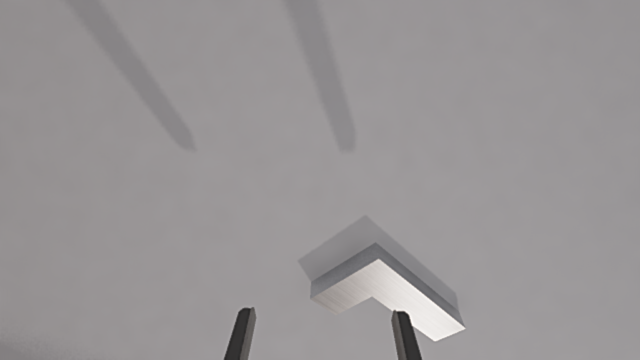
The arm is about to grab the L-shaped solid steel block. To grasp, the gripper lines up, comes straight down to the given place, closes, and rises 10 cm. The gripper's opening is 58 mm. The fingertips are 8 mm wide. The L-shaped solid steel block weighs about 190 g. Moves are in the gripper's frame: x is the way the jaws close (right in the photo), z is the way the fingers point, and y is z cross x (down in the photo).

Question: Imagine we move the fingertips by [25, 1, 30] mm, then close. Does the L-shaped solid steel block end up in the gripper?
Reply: No

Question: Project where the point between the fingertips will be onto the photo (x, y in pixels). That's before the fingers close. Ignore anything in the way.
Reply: [373, 261]
